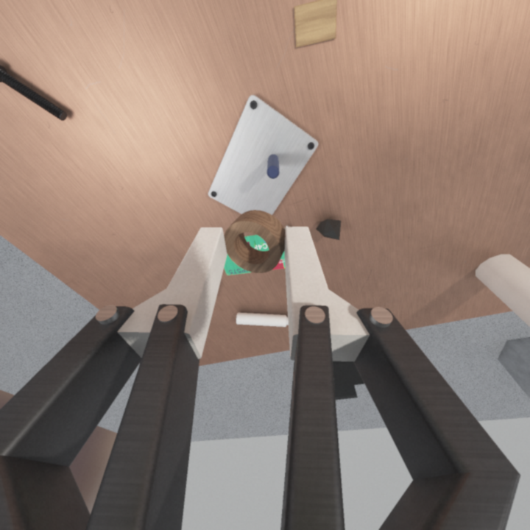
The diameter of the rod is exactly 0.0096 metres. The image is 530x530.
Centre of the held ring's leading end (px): (260, 236)
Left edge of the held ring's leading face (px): (234, 230)
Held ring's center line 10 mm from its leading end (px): (251, 248)
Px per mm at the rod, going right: 1.3
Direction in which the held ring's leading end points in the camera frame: [0.33, -0.59, 0.74]
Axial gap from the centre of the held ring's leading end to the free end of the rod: 87.8 mm
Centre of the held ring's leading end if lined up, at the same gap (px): (272, 234)
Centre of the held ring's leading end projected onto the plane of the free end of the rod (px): (265, 174)

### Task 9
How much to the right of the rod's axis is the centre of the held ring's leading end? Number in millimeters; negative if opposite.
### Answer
-5.4

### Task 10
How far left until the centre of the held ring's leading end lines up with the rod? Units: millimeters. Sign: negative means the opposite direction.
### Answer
-5.4

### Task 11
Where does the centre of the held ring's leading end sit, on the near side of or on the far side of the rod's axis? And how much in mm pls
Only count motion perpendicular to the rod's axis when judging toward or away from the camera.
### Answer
Far side, 1.2 mm
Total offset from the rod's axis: 5.5 mm
